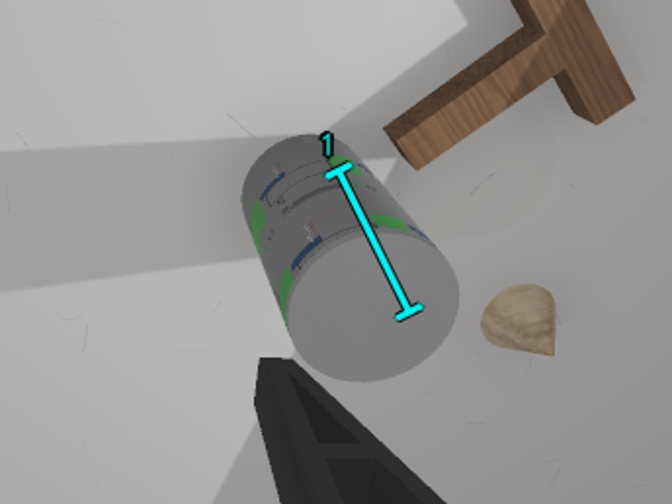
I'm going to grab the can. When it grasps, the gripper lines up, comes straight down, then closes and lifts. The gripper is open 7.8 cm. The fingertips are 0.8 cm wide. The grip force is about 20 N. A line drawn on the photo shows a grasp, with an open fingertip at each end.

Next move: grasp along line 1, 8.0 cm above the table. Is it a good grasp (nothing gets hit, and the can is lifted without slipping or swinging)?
Yes.
